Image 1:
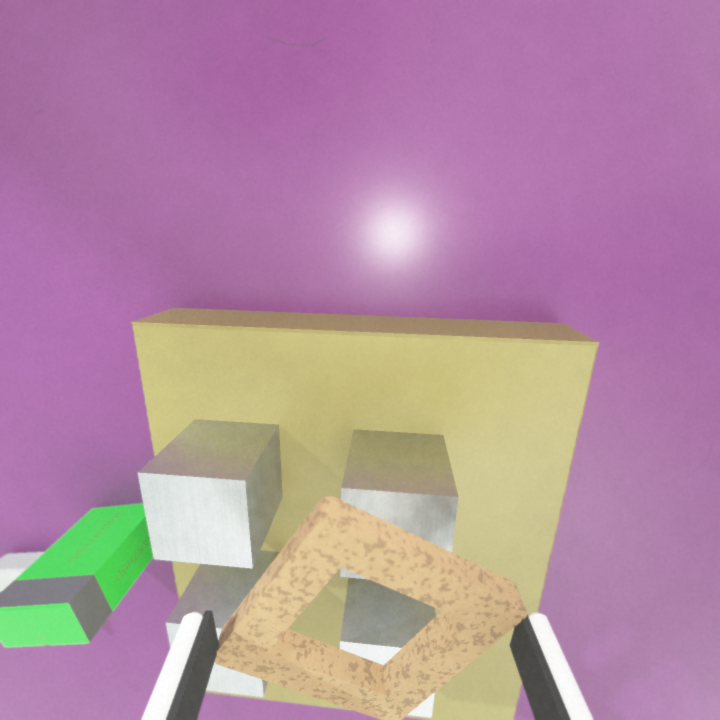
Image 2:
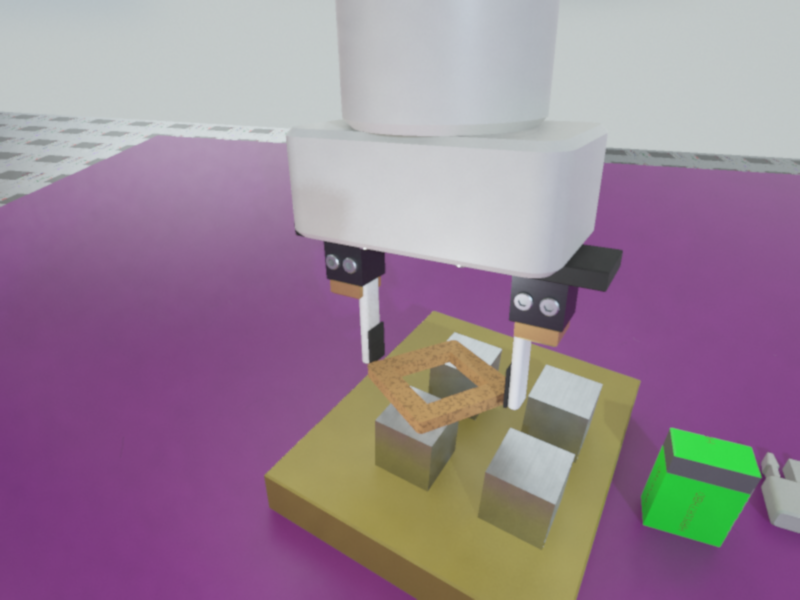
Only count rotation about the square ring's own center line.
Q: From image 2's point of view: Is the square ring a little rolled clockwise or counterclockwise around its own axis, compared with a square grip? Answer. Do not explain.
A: Clockwise
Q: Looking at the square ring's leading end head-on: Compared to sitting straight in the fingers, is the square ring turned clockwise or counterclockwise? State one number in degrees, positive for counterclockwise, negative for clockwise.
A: 31
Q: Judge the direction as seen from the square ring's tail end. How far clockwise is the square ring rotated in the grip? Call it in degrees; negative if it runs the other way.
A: 31
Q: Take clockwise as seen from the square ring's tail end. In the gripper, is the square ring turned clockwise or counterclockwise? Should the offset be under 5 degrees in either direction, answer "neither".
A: Clockwise
